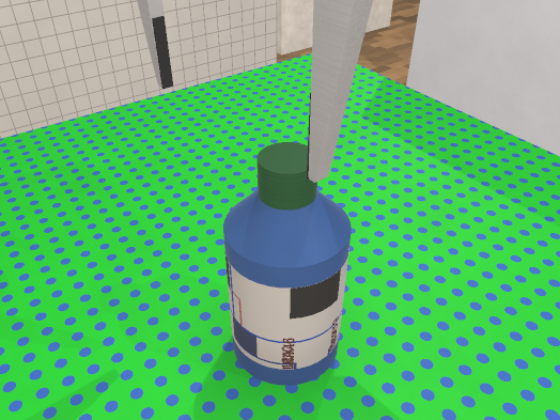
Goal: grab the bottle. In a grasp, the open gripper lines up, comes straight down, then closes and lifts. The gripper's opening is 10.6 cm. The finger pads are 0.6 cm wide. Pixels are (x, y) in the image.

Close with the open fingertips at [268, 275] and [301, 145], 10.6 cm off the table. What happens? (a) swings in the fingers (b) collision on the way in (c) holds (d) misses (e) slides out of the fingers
c
